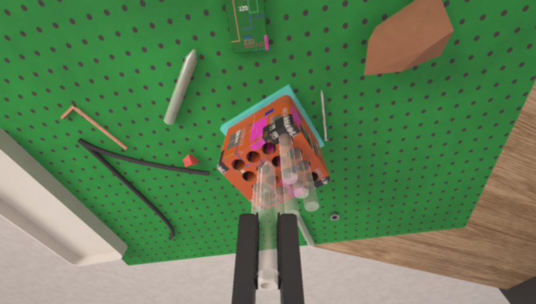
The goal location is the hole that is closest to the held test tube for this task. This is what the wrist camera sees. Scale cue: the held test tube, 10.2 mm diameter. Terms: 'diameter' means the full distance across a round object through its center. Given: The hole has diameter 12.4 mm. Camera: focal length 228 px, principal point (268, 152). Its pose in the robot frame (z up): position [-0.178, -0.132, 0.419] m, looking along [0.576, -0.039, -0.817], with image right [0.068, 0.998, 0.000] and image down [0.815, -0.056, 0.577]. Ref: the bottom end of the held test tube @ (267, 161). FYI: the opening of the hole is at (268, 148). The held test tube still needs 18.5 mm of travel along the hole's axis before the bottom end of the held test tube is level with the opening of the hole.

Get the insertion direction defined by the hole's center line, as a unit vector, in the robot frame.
[0.00, 0.00, -1.00]

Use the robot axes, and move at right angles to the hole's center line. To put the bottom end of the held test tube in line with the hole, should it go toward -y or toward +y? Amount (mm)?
+y, 0.8 mm

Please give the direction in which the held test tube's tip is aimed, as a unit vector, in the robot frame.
[0.00, 0.00, -1.00]

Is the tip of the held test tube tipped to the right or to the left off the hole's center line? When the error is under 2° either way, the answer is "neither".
neither

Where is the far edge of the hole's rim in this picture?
(269, 154)

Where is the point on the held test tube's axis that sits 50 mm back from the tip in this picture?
(267, 214)

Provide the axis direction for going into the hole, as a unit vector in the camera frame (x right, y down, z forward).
[0.00, -0.58, 0.82]

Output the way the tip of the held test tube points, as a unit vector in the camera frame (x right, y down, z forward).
[0.00, -0.58, 0.82]

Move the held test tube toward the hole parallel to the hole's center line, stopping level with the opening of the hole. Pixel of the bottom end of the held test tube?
(267, 148)

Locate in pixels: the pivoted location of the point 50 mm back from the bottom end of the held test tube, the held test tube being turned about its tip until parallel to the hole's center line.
(267, 214)

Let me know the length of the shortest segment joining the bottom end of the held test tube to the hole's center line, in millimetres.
0.9 mm
